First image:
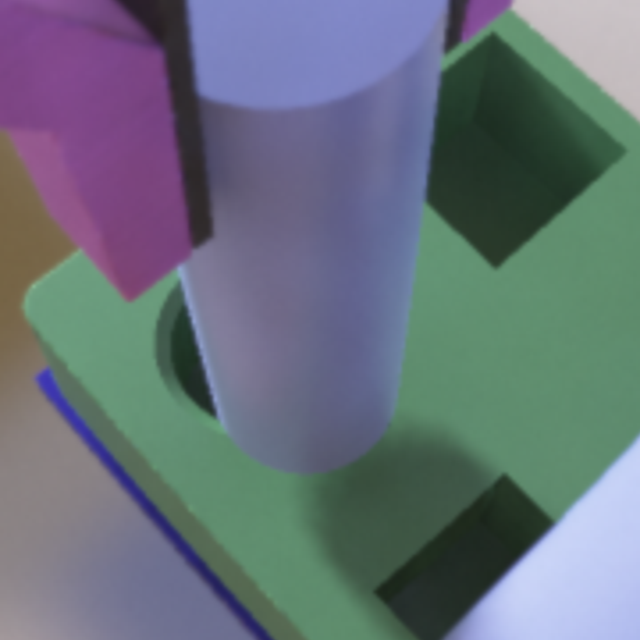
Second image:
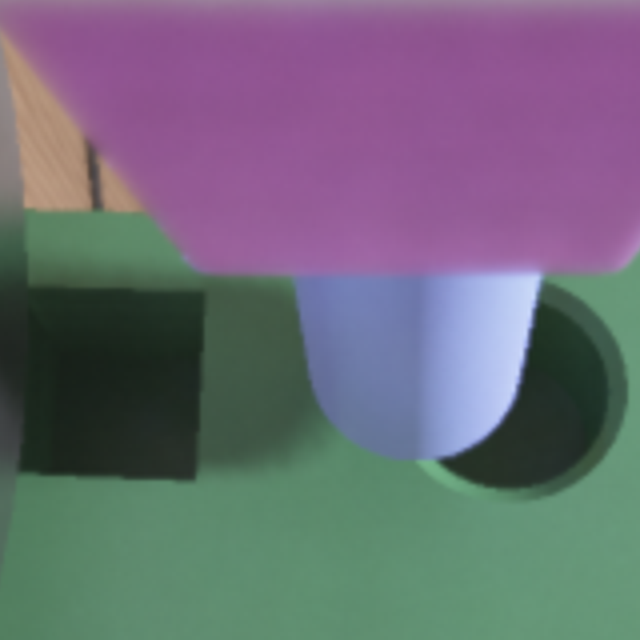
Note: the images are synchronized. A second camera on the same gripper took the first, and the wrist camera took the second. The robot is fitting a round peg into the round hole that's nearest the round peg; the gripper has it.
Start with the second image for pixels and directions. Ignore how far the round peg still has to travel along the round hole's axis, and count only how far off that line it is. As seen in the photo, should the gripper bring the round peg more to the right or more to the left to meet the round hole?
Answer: It should bring it more to the right.
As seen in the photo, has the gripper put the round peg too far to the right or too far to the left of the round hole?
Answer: It has put it too far to the left.
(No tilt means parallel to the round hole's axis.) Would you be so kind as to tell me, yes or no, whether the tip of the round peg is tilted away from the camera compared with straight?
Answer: No
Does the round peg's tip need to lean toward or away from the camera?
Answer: It needs to lean away from the camera.
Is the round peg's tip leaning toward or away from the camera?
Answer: It's leaning toward the camera.
